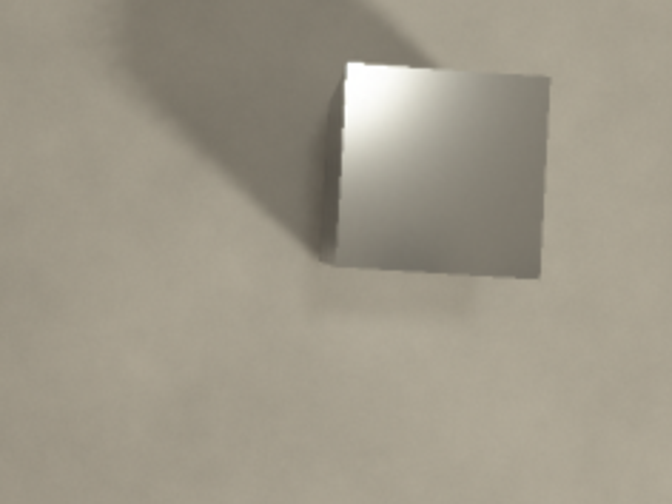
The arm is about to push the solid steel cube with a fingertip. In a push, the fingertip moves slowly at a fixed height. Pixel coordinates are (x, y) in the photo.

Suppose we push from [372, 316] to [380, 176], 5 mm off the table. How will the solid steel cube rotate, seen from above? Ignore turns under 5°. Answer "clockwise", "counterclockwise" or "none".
clockwise
